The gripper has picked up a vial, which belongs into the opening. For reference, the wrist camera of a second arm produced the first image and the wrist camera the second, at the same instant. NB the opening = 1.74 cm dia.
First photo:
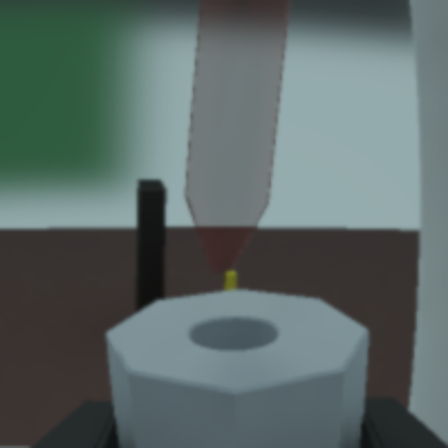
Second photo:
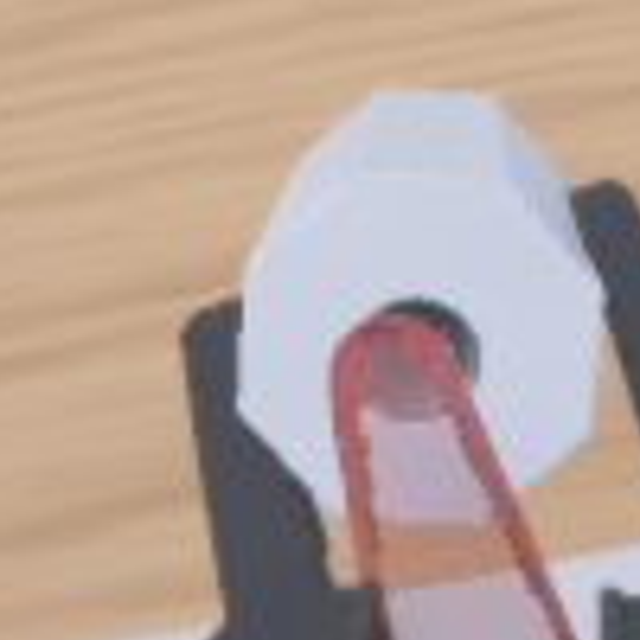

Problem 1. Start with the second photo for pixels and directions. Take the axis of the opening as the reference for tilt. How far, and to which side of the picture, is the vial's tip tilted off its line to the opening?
6° to the left
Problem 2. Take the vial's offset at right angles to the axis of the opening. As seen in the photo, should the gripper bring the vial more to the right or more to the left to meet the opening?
It should bring it more to the right.
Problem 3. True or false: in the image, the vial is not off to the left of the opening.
False
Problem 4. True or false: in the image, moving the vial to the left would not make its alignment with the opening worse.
False
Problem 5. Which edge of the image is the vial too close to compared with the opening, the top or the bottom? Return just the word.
top
